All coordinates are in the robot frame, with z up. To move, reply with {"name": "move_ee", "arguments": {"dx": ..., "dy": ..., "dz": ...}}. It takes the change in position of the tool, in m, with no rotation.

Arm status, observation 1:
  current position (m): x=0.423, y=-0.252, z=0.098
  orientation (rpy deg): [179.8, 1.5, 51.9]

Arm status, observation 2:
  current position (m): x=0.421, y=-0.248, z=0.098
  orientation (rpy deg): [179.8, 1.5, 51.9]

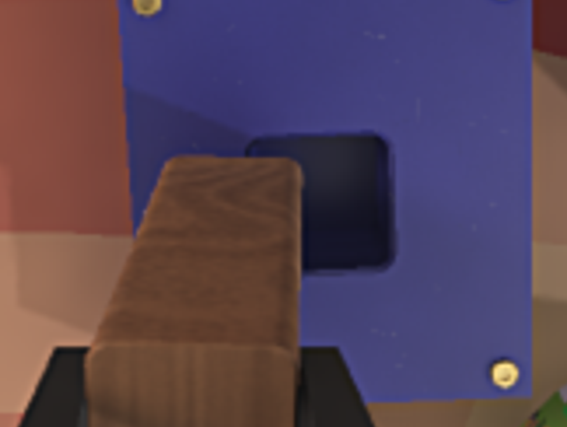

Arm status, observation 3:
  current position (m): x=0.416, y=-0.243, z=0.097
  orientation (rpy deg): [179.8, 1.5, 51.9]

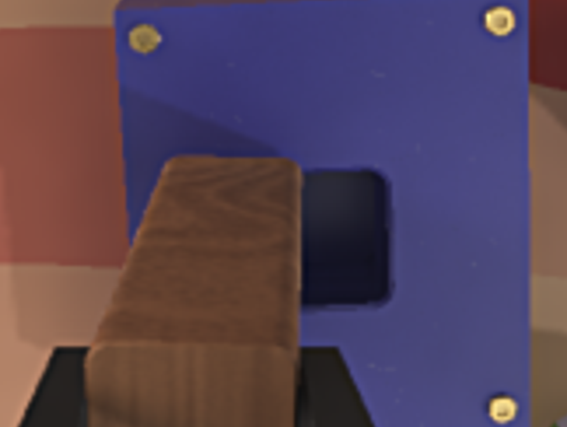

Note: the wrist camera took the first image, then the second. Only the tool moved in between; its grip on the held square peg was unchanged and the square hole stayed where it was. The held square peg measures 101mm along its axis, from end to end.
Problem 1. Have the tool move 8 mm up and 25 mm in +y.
{"name": "move_ee", "arguments": {"dx": 0.000, "dy": 0.025, "dz": 0.008}}
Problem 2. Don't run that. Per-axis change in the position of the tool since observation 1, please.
x=-0.007, y=0.009, z=-0.001
